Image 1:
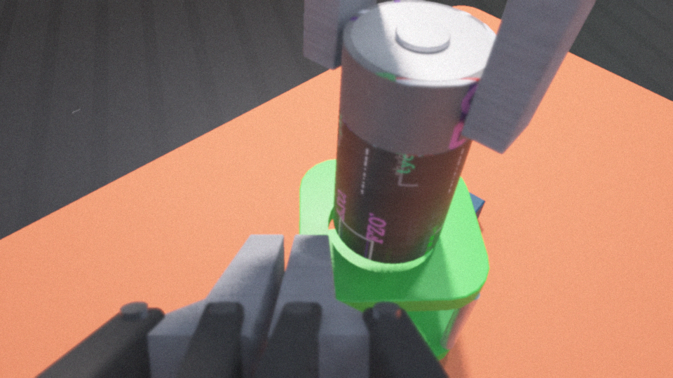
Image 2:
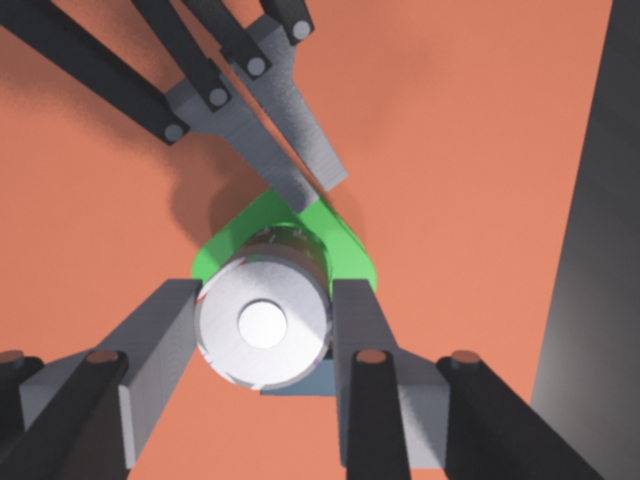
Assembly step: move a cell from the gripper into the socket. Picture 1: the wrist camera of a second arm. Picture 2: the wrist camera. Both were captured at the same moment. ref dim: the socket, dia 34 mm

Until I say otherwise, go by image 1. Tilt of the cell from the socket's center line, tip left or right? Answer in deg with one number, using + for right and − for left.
0
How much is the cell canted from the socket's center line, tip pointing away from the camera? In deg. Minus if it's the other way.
0
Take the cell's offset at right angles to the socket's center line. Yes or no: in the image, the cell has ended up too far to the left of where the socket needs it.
No
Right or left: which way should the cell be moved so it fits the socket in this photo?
left
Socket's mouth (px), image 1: x=382, y=225
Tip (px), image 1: x=387, y=218
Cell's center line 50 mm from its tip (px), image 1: x=413, y=81
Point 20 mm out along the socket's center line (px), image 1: x=390, y=182
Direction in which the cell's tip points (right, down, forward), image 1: [-0.04, 0.66, 0.75]
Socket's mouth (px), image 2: x=285, y=269
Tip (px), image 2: x=281, y=271
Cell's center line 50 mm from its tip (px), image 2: x=267, y=310
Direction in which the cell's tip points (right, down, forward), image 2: [0.00, -0.13, 0.99]
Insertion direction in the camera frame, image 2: [0.00, -0.13, 0.99]
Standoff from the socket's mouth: 4.6 mm
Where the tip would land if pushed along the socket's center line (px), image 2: x=282, y=269
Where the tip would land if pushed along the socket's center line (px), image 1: x=385, y=227
